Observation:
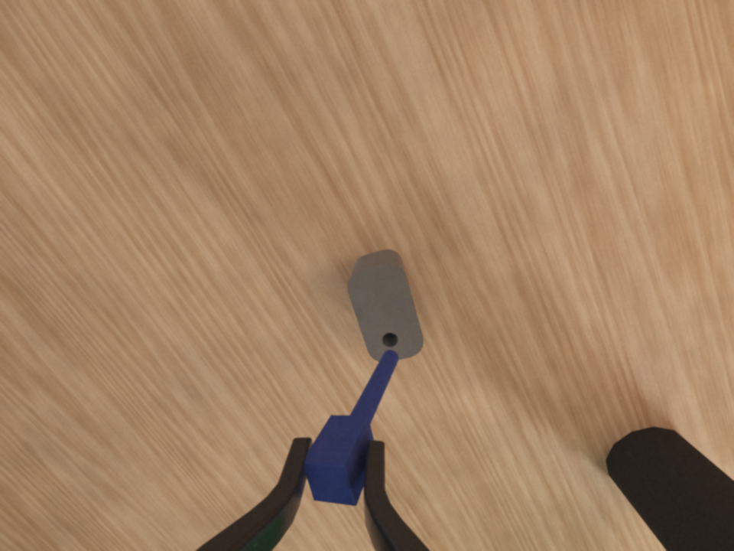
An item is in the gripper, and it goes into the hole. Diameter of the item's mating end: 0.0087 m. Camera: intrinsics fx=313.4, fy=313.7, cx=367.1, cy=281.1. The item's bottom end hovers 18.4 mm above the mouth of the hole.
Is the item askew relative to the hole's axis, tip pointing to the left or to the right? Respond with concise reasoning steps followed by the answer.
Tip at (390, 357)
50 mm back along its center line: (359, 420)
If it were straight, that would be at (393, 426)
The difference has a component of 34.1 px to the left
At about 2.62 px/mm, that's 34.1 / 2.62 = 13.0 mm
Its back end leans asin(13.0 / 50) = 15° that way, so its tip points to the right
Answer: Right

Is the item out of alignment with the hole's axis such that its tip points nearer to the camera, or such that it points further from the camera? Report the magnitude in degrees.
Further, 1°

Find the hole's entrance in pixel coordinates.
(389, 340)

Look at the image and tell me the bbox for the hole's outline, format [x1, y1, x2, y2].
[382, 333, 397, 347]

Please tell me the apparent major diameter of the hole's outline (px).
16 px

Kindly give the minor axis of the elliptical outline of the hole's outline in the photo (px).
14 px

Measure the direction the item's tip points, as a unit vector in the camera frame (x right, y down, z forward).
[0.31, -0.27, 0.91]

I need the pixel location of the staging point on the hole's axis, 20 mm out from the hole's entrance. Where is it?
(390, 358)

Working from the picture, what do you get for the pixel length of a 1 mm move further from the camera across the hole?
1.5

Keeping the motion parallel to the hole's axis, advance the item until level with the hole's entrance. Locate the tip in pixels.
(390, 340)

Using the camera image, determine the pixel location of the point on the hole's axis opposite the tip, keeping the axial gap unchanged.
(390, 356)

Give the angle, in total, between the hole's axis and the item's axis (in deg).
15°
